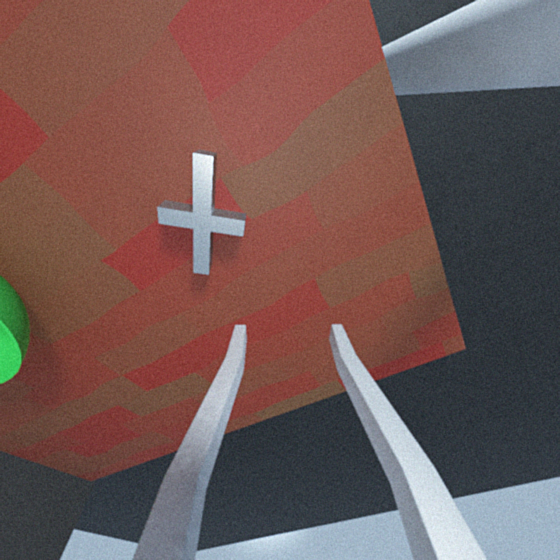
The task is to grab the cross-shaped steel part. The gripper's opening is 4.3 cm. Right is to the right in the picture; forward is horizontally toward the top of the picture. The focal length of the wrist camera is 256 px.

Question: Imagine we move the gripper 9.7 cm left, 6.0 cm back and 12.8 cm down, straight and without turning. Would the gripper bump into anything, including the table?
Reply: No

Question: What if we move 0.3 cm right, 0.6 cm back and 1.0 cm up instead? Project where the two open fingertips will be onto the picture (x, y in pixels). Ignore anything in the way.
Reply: [252, 356] and [339, 354]

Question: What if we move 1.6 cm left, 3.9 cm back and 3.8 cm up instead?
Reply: [212, 451] and [304, 449]

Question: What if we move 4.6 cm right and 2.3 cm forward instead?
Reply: [343, 294] and [434, 294]

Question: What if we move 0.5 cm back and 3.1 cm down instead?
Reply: [250, 301] and [319, 301]

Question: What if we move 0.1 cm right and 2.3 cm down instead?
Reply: [251, 303] and [324, 302]

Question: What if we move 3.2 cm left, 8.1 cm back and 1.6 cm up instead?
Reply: [202, 444] and [270, 442]

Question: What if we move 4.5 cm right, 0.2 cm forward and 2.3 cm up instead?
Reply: [347, 366] and [444, 365]

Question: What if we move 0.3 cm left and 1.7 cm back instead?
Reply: [242, 354] and [321, 353]
